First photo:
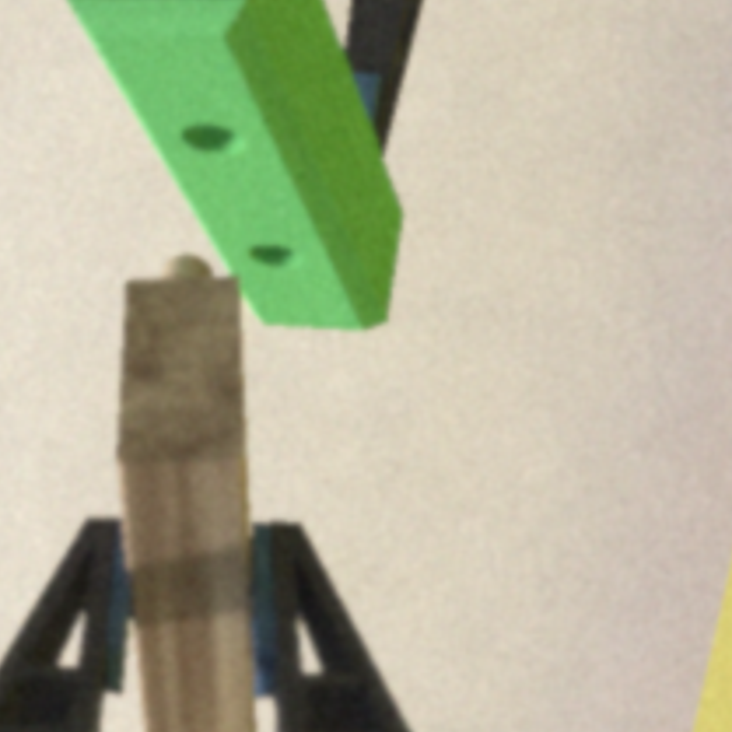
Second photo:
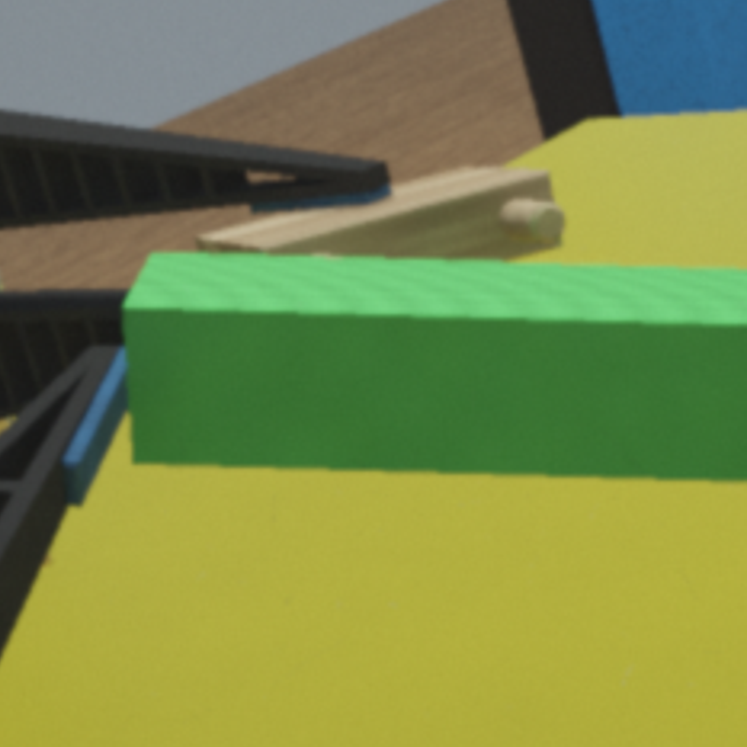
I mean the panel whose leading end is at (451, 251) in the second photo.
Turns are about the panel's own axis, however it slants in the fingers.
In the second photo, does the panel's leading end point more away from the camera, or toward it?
toward
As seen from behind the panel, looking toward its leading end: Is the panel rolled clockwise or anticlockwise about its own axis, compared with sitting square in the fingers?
anticlockwise
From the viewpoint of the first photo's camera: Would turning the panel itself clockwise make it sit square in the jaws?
yes
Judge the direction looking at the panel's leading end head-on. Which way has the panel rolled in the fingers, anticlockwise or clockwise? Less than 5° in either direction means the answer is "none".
none
